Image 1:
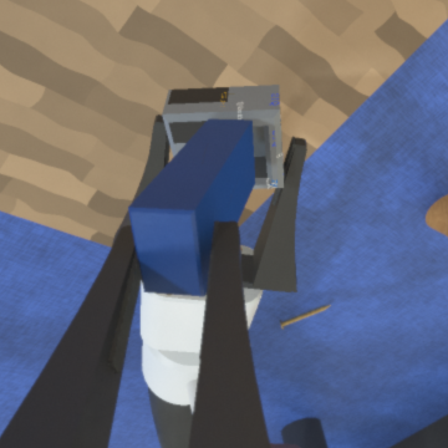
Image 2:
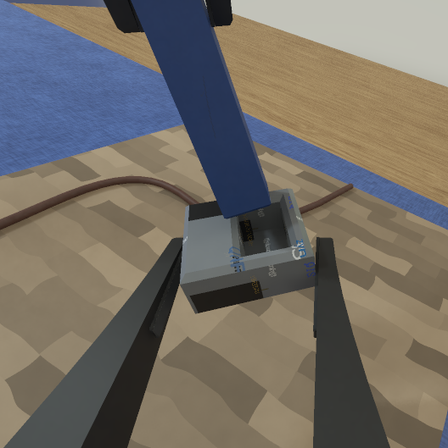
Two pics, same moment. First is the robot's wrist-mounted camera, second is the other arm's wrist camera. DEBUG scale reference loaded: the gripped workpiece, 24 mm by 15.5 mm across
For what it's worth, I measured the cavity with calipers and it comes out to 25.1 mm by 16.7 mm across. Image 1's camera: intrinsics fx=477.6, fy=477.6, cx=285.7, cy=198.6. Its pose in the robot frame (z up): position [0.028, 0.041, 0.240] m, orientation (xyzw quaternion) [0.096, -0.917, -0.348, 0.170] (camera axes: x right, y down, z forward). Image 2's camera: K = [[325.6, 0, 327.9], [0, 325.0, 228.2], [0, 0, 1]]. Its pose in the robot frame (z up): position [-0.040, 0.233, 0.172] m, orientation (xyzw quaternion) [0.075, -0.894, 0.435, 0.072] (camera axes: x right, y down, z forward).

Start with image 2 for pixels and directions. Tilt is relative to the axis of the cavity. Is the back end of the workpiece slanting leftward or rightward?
It slants leftward.
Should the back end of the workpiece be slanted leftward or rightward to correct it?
It should be slanted rightward.
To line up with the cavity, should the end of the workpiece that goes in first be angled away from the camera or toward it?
away
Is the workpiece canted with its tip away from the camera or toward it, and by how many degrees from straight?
Tip toward the camera, 19°
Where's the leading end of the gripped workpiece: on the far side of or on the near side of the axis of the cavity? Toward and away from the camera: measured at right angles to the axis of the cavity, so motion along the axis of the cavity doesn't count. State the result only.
far side
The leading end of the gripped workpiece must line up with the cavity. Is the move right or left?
right
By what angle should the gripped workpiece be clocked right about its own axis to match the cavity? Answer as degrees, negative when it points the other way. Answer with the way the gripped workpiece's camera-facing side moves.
0
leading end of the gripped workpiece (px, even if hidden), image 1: [233, 151]
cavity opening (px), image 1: [243, 157]
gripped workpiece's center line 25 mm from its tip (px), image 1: [214, 179]
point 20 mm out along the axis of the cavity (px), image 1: [241, 195]
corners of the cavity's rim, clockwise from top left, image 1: [216, 131], [263, 129], [267, 181], [225, 182]
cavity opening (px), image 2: [261, 222]
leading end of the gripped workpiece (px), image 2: [248, 201]
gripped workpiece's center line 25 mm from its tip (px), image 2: [221, 130]
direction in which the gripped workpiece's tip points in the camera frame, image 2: [0.23, 0.87, 0.44]
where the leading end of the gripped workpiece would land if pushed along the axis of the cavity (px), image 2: [250, 211]
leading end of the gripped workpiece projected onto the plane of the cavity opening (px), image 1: [233, 142]
